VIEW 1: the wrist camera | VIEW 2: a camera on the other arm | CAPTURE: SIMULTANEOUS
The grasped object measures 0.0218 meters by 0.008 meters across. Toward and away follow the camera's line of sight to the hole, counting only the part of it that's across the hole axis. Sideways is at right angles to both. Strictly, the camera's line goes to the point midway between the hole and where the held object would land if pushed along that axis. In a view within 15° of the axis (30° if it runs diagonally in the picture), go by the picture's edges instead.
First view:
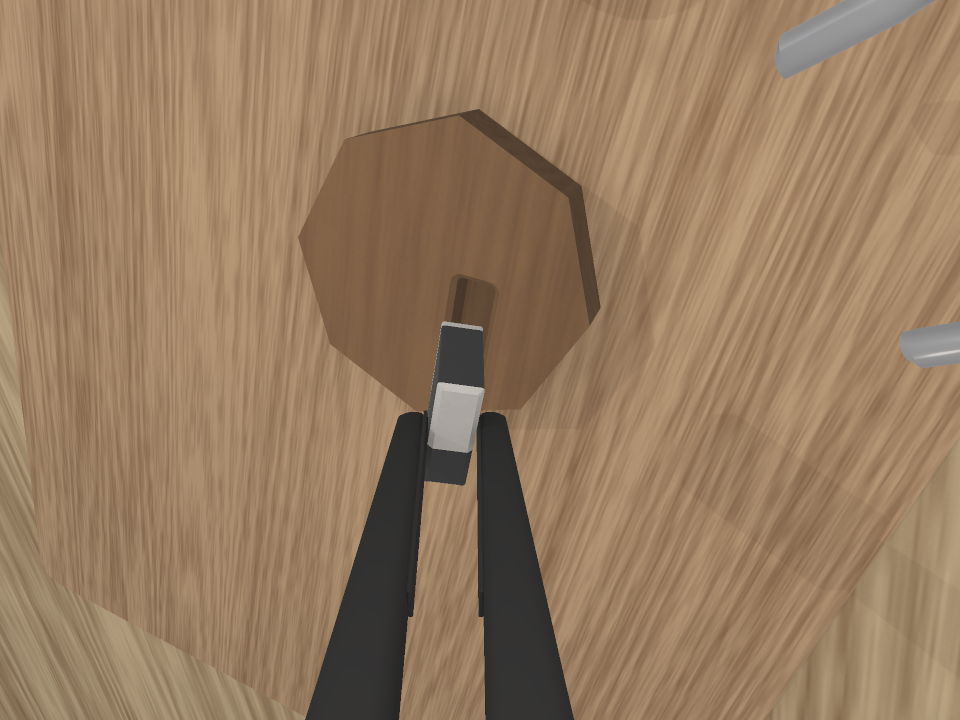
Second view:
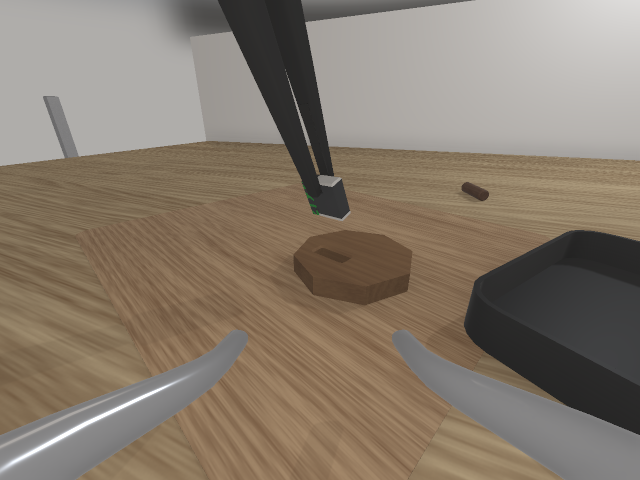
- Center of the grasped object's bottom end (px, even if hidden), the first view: (454, 368)
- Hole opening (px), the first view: (467, 327)
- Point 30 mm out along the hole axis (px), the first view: (414, 381)
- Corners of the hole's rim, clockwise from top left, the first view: (456, 277), (494, 289), (478, 375), (442, 363)
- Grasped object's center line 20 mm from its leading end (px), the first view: (452, 429)
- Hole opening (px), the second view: (331, 253)
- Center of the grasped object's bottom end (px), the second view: (331, 214)
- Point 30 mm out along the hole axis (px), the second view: (332, 208)
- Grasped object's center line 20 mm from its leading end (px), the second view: (321, 183)
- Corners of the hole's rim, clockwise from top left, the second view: (312, 250), (322, 245), (351, 256), (341, 262)
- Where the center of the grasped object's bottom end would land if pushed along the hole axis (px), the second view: (330, 260)
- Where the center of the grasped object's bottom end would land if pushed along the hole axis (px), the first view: (502, 316)
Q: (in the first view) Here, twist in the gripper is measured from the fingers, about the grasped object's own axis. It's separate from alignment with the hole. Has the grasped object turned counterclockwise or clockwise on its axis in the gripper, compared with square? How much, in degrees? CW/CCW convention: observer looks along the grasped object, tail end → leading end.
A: Clockwise, 9°
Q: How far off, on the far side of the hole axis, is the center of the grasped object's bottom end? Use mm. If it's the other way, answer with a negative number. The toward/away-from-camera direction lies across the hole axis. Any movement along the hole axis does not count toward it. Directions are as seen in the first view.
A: -9
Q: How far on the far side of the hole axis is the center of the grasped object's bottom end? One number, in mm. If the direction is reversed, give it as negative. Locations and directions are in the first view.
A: -9
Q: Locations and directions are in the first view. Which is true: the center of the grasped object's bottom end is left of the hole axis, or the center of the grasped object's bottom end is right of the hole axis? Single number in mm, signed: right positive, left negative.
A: 4
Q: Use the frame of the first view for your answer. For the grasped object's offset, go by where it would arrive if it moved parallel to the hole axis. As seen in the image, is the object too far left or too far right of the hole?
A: Too far right
